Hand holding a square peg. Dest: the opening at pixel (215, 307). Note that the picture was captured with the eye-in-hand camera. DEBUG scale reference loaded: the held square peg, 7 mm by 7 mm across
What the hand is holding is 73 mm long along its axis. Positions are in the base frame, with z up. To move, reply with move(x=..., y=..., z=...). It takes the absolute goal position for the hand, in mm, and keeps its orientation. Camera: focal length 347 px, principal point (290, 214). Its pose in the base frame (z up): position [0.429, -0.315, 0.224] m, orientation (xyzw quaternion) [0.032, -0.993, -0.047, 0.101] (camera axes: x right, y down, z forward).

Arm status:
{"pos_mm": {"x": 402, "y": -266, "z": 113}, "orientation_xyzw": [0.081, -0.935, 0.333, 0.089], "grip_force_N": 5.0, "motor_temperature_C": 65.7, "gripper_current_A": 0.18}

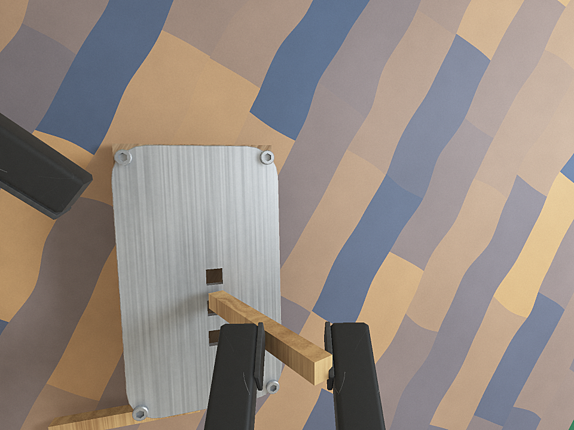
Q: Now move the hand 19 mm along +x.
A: move(x=421, y=-266, z=113)

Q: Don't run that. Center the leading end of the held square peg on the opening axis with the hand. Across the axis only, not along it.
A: move(x=401, y=-260, z=113)
